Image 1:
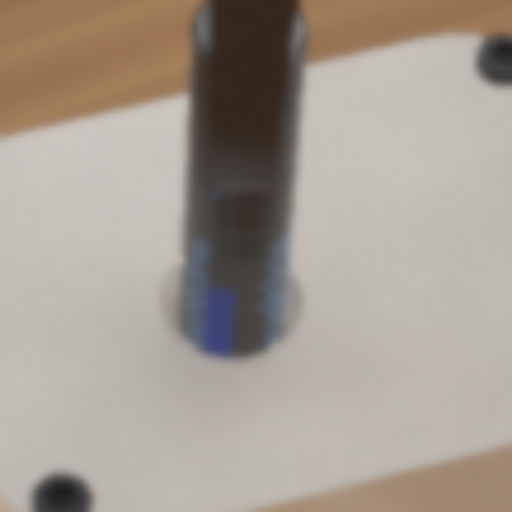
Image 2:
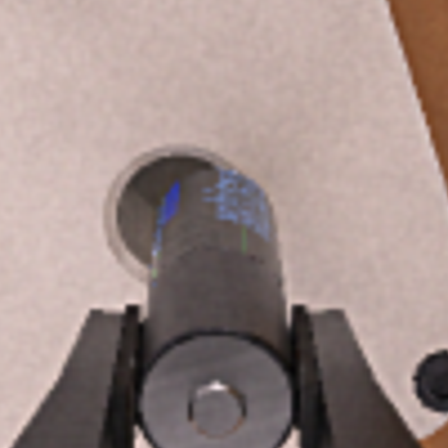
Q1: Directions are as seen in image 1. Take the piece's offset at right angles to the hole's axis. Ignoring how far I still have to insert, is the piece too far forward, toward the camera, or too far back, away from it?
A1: It's too far forward.
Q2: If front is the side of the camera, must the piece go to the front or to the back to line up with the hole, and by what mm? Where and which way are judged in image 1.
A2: To the back, 3.3 mm.
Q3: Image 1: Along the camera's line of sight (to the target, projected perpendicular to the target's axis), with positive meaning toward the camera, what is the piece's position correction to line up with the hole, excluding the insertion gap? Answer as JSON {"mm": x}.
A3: {"mm": -3.3}
